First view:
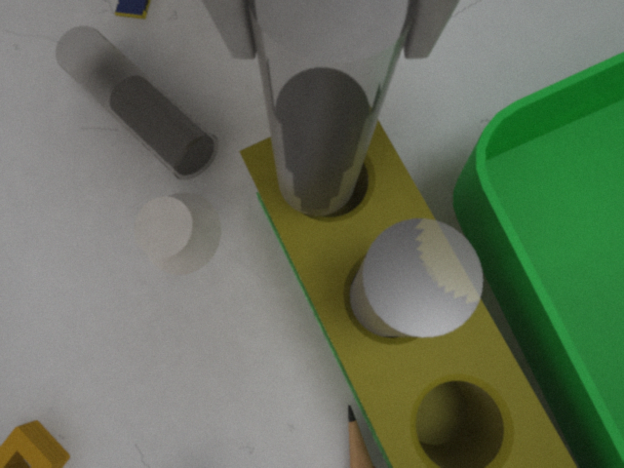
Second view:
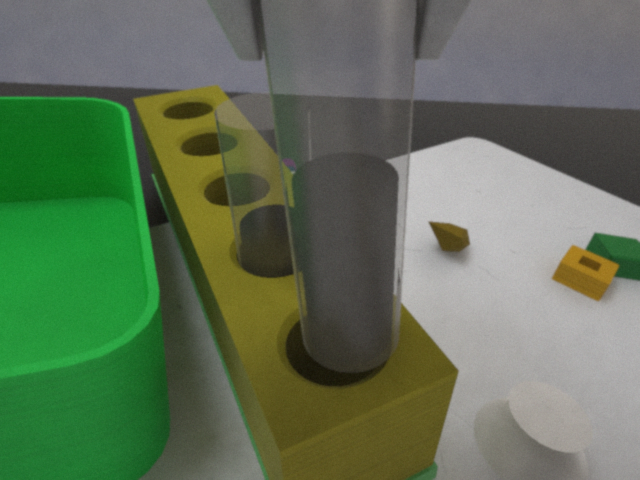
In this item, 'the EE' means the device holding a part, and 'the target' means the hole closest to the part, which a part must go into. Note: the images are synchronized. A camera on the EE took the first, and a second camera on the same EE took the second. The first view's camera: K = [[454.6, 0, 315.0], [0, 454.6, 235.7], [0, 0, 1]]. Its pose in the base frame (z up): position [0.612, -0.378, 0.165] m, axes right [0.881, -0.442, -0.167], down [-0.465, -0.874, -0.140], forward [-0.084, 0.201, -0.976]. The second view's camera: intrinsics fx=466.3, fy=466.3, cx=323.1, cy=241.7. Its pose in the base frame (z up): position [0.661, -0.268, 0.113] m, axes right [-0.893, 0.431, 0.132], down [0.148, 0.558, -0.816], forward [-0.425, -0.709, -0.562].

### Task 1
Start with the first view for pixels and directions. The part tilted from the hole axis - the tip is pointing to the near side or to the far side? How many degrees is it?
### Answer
0 degrees

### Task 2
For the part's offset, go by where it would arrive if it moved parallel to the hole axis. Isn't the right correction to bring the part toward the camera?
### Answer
No

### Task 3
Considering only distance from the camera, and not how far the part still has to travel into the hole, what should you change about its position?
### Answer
Move it farther from the camera
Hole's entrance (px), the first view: [329, 177]
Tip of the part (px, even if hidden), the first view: [316, 179]
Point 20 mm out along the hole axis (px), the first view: [330, 152]
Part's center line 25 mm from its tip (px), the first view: [319, 147]
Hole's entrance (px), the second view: [334, 339]
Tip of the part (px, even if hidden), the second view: [350, 334]
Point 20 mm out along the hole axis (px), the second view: [334, 280]
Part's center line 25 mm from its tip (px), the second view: [347, 258]
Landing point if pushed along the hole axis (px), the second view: [350, 336]
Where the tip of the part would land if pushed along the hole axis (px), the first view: [316, 180]

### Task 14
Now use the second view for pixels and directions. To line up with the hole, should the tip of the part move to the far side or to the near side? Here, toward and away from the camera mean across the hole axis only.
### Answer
Near side

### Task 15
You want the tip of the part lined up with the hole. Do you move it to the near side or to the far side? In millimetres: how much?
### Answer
1 mm to the near side

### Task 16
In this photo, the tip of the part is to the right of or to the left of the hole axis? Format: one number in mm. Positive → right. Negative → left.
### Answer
4

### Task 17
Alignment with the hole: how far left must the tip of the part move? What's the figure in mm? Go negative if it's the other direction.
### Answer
4
